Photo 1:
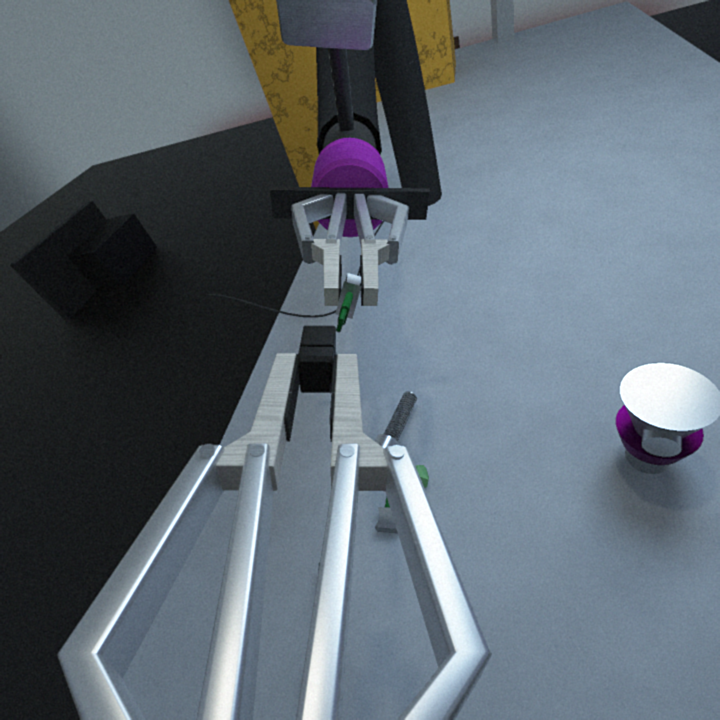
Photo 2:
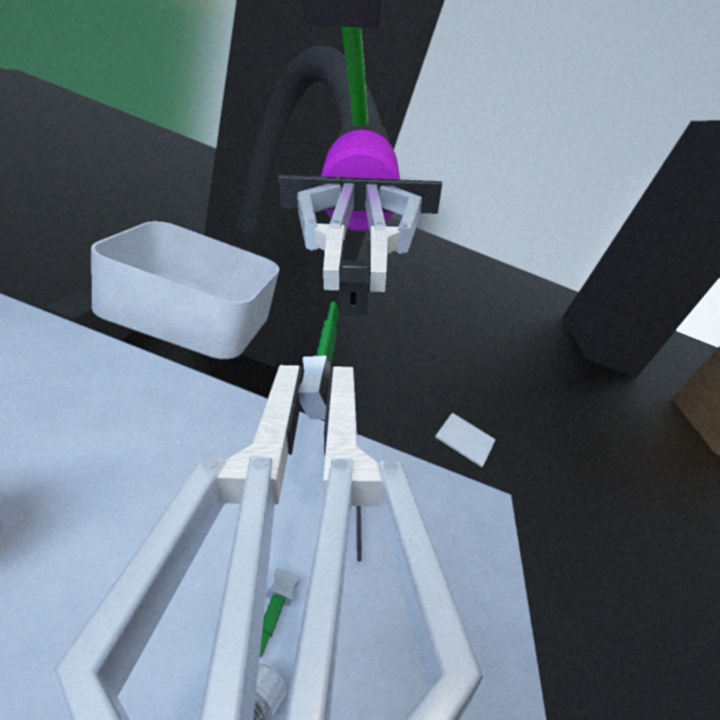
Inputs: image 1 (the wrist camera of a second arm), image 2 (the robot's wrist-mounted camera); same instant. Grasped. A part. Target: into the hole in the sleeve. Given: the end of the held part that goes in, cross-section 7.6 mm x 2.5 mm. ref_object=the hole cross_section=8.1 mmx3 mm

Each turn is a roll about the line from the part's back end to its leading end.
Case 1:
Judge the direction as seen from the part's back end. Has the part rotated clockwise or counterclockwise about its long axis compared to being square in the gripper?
Counterclockwise

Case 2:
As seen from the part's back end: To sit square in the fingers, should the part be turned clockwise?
Yes

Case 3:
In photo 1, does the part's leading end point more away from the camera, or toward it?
Toward
